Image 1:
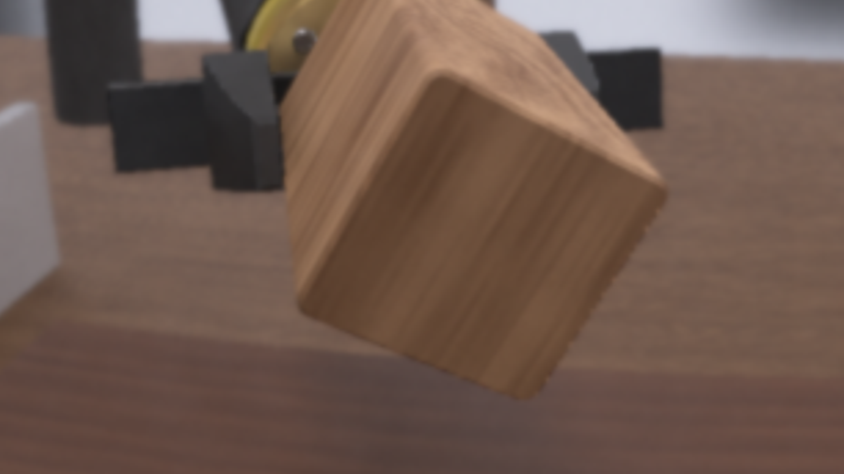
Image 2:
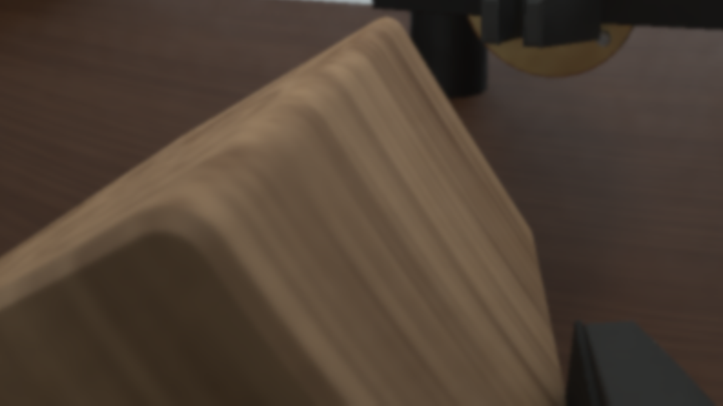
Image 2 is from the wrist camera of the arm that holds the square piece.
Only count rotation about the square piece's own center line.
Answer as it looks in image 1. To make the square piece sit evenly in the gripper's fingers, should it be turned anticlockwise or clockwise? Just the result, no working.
anticlockwise

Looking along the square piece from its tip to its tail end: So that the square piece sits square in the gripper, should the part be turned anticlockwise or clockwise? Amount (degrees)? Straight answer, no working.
31 degrees anticlockwise
